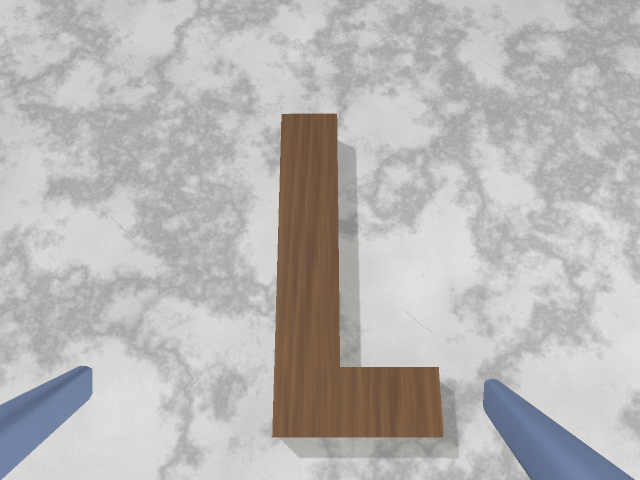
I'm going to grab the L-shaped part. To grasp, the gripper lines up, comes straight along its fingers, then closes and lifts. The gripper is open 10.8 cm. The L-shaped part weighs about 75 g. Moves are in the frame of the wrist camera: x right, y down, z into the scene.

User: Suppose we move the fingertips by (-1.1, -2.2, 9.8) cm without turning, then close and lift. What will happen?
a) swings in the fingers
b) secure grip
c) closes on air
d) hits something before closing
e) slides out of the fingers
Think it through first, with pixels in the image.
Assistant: Open fingertips: (159, 277) and (392, 284)
Their height above the table: 1.1 cm
Way in: clear.
The fingers overlap it by 1.6 cm from their tips.
Width at the pads: 2.7 cm
Once gripped, the pads press on it head-on.
Weight: about 75 g
Center of mass: (324, 293)
The pads can hold that.
Answer: b

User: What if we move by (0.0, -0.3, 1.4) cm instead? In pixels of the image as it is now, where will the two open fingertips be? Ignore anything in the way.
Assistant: (112, 359) and (468, 370)

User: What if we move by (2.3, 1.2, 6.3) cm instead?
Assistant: (219, 370) and (493, 379)

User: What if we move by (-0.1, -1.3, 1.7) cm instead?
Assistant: (114, 324) and (463, 335)

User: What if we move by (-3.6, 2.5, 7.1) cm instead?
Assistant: (80, 395) and (342, 404)

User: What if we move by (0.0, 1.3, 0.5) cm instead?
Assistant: (99, 421) and (478, 434)

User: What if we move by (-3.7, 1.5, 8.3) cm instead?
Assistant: (90, 364) and (339, 372)

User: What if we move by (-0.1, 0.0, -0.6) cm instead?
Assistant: (77, 387) and (485, 401)
